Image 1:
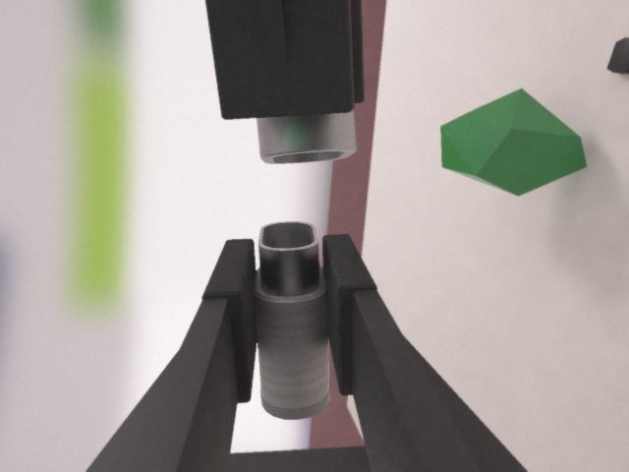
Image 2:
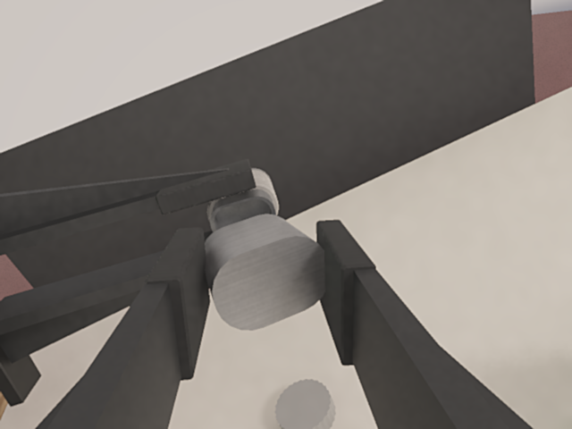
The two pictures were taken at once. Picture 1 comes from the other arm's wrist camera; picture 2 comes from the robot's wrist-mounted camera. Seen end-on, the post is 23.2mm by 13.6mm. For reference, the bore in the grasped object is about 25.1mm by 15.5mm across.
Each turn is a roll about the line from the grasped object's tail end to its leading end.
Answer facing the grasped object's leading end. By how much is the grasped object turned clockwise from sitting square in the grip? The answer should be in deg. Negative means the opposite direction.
13
